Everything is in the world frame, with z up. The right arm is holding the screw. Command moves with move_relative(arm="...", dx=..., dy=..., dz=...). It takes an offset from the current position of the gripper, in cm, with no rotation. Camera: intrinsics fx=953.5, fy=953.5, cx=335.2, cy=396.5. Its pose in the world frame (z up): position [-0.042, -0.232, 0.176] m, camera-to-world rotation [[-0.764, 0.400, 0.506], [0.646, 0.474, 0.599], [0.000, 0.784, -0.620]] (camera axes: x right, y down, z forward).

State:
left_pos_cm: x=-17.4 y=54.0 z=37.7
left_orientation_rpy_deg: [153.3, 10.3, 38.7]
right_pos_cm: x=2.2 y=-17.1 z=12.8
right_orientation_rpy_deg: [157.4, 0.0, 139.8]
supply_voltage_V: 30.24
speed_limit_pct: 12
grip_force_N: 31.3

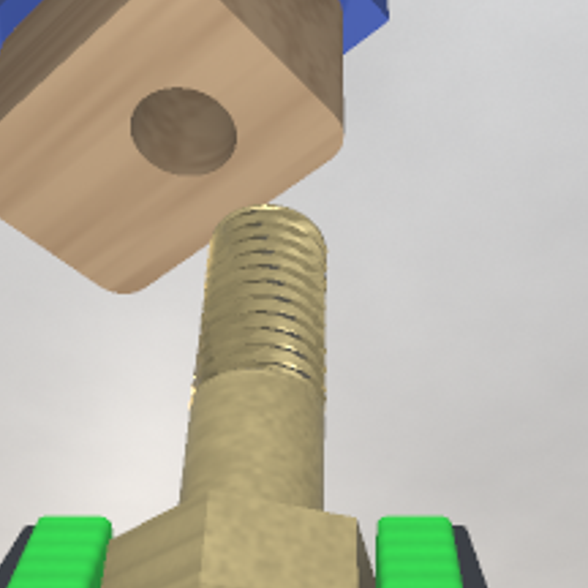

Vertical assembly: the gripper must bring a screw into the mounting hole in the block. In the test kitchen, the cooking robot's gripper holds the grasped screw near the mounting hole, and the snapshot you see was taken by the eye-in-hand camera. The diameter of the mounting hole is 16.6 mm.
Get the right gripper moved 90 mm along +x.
move_relative(arm="right", dx=9.0, dy=0.0, dz=0.0)
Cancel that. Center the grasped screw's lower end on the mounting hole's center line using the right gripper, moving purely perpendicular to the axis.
move_relative(arm="right", dx=1.3, dy=-0.7, dz=0.0)
